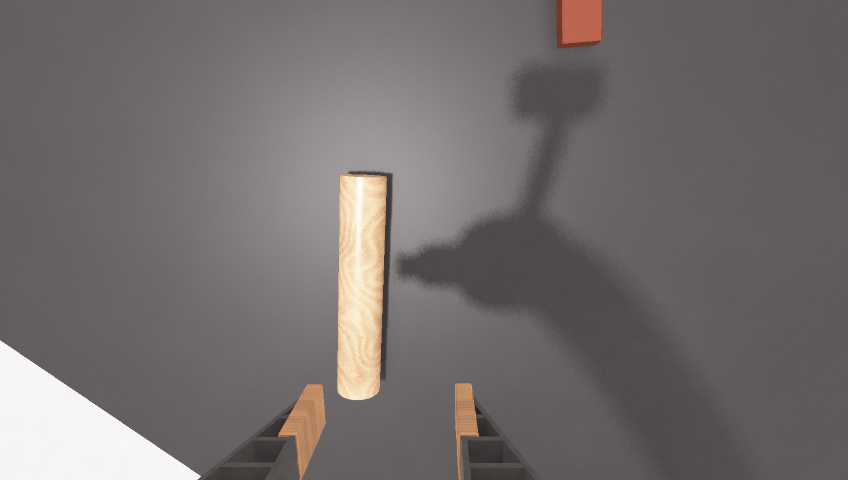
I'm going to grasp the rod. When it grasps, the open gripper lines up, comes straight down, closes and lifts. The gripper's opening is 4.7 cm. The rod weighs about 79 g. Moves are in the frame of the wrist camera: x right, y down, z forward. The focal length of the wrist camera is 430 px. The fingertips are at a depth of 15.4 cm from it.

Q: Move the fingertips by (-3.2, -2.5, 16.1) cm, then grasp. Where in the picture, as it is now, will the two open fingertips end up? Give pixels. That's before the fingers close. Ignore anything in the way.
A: (331, 286) and (395, 285)

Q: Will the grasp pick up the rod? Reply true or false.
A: true

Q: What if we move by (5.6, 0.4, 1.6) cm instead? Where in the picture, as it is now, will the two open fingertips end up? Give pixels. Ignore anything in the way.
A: (475, 398) and (594, 398)

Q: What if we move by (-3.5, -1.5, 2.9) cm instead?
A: (258, 344) and (367, 343)
